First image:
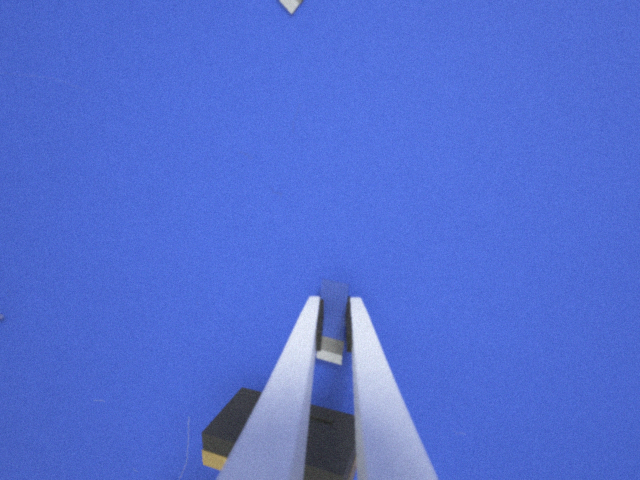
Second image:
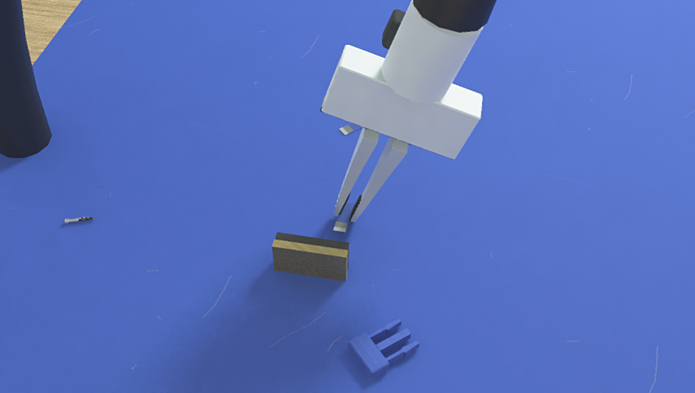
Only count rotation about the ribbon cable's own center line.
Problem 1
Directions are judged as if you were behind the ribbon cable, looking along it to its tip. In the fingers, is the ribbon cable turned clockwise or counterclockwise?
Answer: clockwise
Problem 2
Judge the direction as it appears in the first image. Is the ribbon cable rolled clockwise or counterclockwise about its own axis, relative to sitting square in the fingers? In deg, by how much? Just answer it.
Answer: clockwise, 19.3°
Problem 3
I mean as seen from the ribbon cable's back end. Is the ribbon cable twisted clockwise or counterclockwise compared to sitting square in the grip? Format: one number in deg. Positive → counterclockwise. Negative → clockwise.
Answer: -19.3
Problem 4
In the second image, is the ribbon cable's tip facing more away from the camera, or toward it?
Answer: toward
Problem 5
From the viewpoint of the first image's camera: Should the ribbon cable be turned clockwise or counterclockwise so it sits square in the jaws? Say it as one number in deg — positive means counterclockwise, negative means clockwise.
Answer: 19.3
